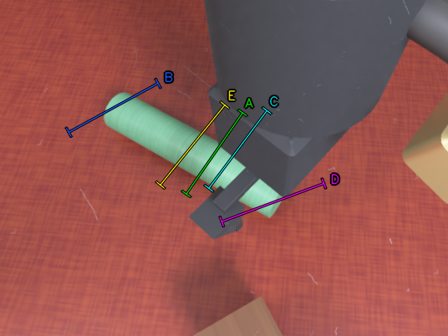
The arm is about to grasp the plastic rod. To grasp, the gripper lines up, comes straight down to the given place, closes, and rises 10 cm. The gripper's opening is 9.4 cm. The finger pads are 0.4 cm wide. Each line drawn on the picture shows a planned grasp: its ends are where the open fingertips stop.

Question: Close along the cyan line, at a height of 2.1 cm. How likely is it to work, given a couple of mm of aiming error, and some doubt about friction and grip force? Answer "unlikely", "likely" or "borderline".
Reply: likely
